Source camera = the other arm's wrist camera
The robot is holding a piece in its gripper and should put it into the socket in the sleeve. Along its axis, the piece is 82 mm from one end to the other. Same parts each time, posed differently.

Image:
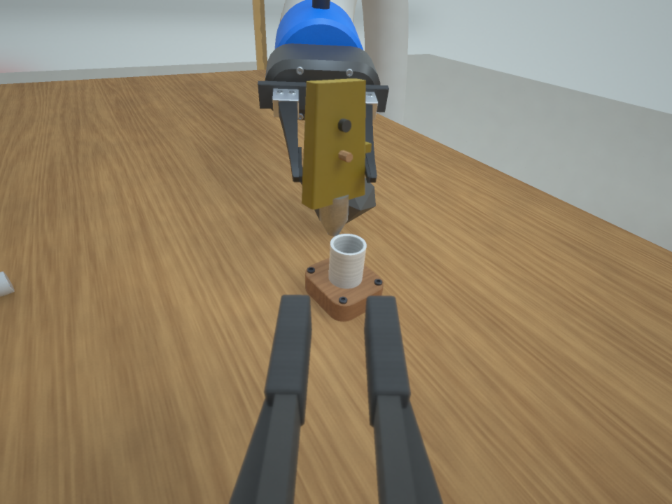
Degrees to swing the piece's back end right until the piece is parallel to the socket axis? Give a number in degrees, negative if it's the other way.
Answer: 2
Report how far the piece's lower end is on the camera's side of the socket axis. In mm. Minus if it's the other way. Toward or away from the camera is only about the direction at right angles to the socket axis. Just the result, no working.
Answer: 4.0
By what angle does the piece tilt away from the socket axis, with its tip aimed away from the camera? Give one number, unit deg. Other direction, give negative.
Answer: -6
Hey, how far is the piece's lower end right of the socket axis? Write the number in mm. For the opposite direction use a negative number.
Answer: -9.5
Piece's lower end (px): [333, 233]
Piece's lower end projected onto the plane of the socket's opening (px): [332, 246]
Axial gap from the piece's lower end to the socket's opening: 9.5 mm

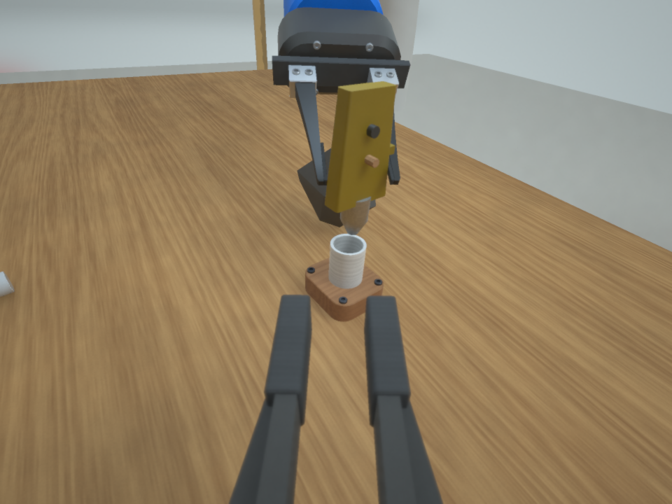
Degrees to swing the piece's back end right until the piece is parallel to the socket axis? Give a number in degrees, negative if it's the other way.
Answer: 0
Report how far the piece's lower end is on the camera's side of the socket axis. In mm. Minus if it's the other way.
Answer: -0.5
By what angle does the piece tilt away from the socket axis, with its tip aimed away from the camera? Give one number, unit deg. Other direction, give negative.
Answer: 0
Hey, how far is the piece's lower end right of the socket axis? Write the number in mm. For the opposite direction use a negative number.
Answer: 1.7
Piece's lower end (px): [352, 232]
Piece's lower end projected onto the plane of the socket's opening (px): [351, 243]
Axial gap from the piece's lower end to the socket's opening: 8.6 mm

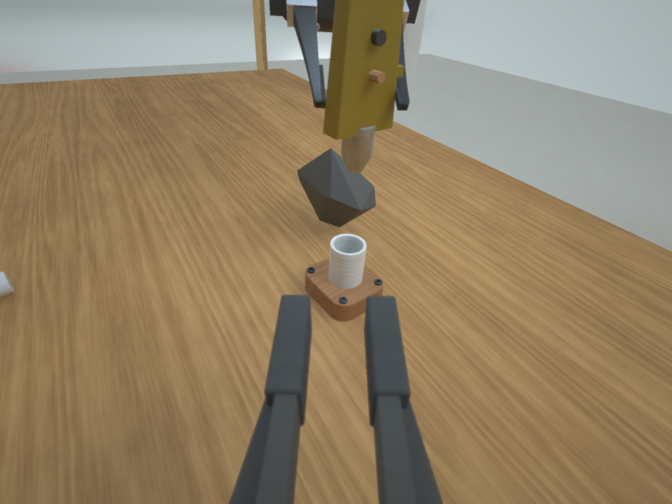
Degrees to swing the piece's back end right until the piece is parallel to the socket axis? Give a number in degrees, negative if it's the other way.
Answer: 0
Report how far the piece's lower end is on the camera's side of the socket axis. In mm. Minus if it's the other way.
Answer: 0.5
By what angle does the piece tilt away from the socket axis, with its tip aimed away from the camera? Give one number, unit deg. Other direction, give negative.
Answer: 0
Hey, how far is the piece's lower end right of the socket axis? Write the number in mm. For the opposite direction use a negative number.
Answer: -0.1
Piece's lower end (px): [354, 171]
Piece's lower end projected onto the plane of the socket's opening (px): [348, 244]
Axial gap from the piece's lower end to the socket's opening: 48.0 mm

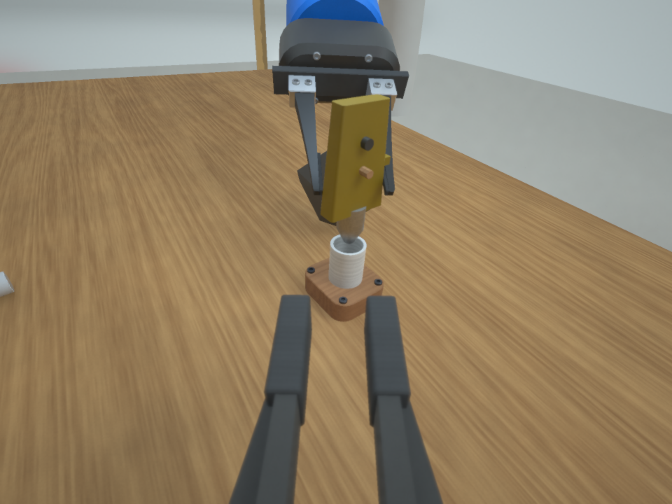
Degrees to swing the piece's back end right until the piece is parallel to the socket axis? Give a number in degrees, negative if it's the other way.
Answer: 0
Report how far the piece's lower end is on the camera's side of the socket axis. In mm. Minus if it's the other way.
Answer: 0.0
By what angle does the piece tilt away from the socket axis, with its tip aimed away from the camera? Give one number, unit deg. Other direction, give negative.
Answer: 0
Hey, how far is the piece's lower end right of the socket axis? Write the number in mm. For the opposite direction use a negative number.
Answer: 0.0
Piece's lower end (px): [348, 240]
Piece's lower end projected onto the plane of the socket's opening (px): [348, 243]
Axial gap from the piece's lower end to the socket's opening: 2.5 mm

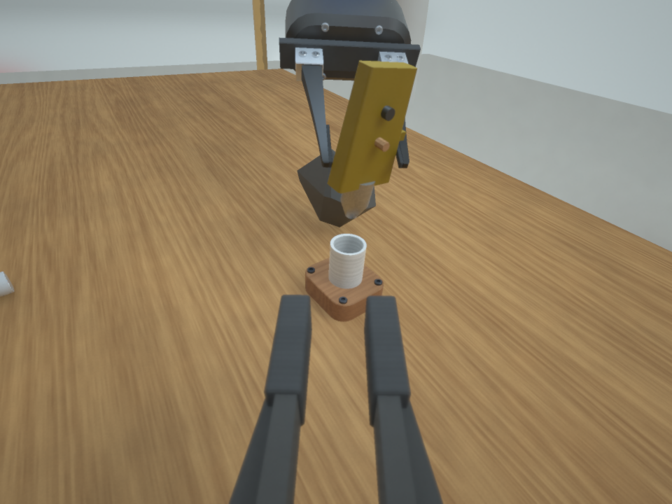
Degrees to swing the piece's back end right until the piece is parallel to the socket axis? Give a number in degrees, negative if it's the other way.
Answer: -8
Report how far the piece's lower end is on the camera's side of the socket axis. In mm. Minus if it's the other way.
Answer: -2.1
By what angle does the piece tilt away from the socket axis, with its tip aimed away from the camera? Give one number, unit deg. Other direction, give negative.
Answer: 2
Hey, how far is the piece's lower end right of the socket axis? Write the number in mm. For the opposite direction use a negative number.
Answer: -0.1
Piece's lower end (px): [350, 215]
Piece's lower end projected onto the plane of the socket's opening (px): [348, 241]
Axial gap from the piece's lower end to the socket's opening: 19.0 mm

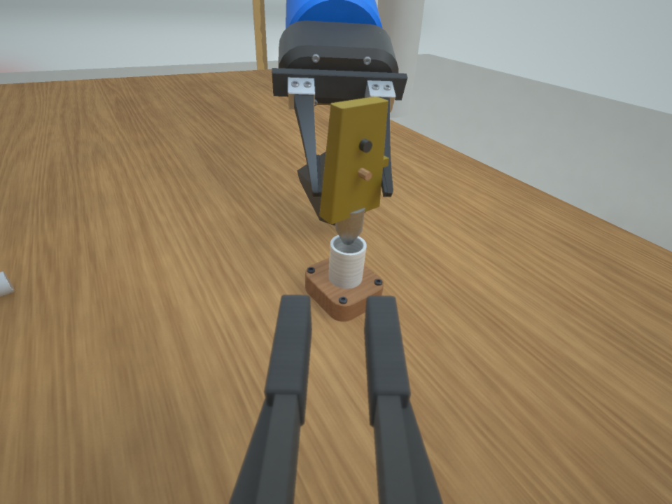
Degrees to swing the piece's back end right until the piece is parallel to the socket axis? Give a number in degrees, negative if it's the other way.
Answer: 0
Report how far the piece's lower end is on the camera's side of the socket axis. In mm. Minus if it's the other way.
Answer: -0.8
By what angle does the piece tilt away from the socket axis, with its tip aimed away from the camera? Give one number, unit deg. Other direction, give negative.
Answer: 0
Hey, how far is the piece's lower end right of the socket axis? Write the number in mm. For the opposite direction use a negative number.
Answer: -0.6
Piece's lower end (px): [347, 241]
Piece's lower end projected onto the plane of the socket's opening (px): [347, 243]
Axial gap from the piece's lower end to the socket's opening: 1.1 mm

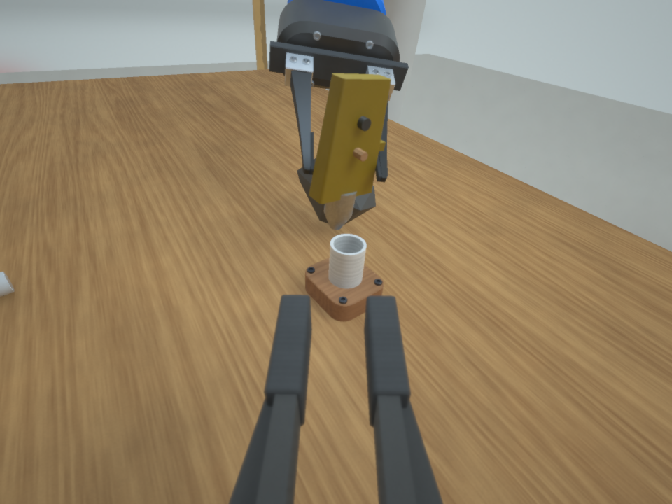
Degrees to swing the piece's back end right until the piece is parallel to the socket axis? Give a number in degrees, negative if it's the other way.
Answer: -6
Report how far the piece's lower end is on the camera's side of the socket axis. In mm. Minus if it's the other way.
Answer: 1.8
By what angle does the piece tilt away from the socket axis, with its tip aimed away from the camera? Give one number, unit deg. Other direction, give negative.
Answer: -1
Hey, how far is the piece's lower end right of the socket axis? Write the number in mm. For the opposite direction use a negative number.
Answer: -8.7
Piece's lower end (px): [335, 226]
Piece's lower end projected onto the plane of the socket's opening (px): [334, 244]
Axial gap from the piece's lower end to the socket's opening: 13.0 mm

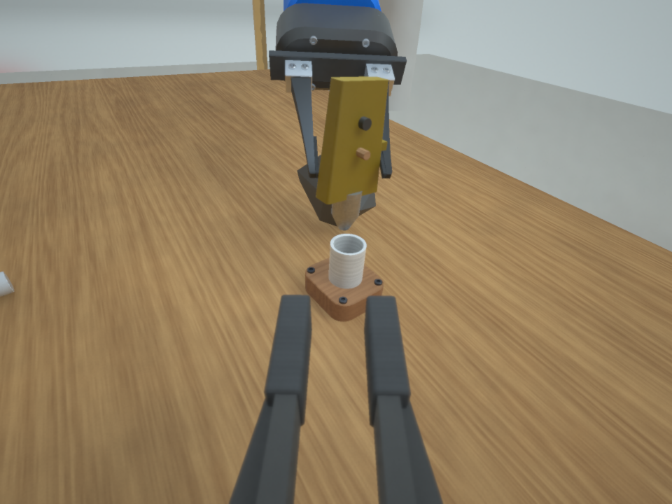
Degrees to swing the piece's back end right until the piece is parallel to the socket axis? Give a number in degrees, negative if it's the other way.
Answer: -2
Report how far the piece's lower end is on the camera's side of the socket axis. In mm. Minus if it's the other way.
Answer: -1.6
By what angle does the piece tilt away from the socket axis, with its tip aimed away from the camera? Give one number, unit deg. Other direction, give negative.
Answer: -4
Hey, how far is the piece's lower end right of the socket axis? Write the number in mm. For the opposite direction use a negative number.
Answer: -3.9
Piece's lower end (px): [343, 227]
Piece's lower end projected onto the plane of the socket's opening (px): [342, 241]
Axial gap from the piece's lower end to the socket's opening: 10.5 mm
